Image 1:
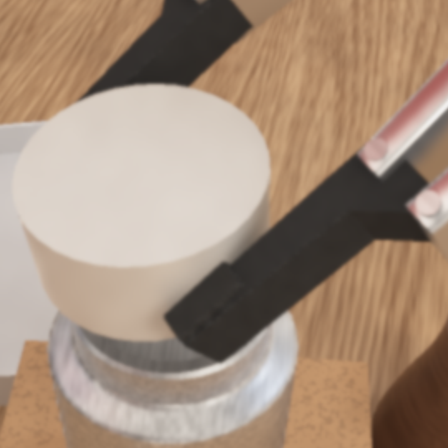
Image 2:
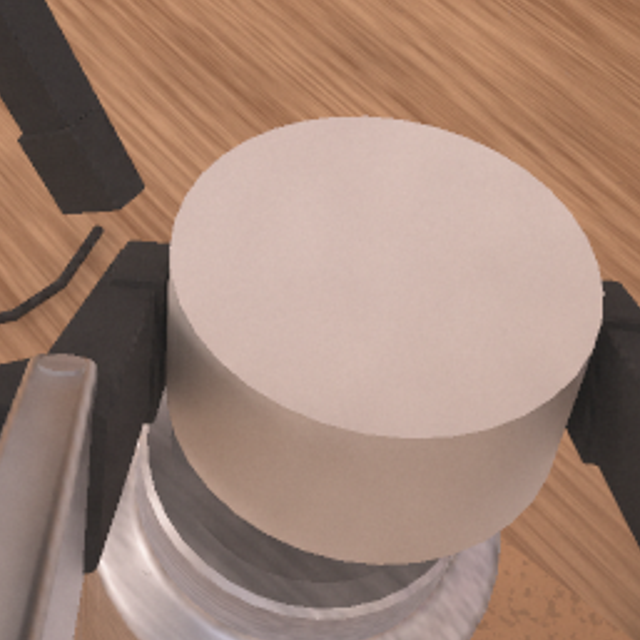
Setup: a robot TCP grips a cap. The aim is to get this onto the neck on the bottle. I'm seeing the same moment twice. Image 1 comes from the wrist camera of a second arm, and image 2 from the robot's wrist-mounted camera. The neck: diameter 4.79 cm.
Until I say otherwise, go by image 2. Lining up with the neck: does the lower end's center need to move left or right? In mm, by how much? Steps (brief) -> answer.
Lower end at (361, 384), neck at (310, 444)
Gap along the axis ≈ 13.8 mm
Pushed straight on, it lands at (343, 436)
Its miss has a component of 29.4 px right
Scale that way ≈ 7.16 px/mm
Offset = 29.4 / 7.16 = 4.1 mm
Answer: 4.1 mm left
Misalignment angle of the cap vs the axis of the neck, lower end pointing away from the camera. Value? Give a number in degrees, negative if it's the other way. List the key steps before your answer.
If it were straight, the cap would be seen about 33° from end-on
It's seen about 39° from end-on
Its top leans 39 - 33 = 6° away from the camera, so its lower end points towards the camera
Answer: -6
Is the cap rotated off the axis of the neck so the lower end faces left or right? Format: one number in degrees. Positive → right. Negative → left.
5
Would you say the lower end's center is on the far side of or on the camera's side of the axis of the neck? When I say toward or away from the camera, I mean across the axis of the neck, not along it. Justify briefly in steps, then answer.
Image 2: lower end at (361, 384), neck at (310, 444)
Image 1: lower end at (151, 244), neck at (171, 296)
Let g be the gap along the axis, d the offset away from image 2's camera, and s the offset to the right in image 2
s ≈ 4.1 mm
In image 2 it looks 9.6 mm out along the axis: 0.5 g + 0.86 d - 0.02 s = 9.6
In image 1 it looks 11.8 mm out along the axis: 0.68 g - 0.17 d + 0.71 s = 11.8
Solving: g = 13.9 mm, d = 3.2 mm
Answer: Far side
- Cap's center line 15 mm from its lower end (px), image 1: (144, 199)
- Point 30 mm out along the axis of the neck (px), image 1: (168, 198)
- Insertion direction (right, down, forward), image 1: [0.01, 0.61, 0.79]
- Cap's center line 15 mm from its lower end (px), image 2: (375, 310)
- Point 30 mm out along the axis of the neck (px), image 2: (347, 324)
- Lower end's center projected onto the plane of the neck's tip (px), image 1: (154, 286)
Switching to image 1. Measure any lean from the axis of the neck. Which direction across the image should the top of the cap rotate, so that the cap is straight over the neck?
Right
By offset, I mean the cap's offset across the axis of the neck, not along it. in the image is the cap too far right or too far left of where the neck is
too far left
